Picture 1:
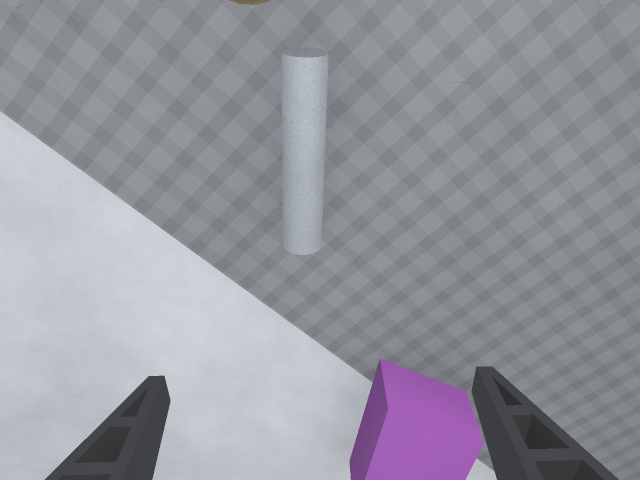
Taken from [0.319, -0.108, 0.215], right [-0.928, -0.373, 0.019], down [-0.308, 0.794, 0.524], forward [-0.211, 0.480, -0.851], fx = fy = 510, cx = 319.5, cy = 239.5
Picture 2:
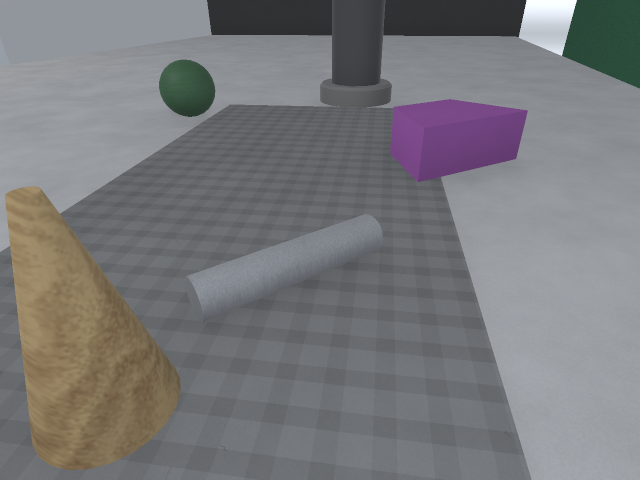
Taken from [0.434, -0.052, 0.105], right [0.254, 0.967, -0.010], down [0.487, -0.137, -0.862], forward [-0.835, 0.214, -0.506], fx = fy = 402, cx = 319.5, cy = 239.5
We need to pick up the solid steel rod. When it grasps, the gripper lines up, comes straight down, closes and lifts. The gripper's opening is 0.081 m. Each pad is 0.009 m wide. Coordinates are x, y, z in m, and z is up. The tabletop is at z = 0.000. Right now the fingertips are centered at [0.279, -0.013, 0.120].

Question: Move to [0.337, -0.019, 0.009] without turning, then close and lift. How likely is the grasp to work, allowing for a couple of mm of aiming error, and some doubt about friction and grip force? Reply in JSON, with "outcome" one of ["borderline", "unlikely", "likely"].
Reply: {"outcome": "unlikely"}
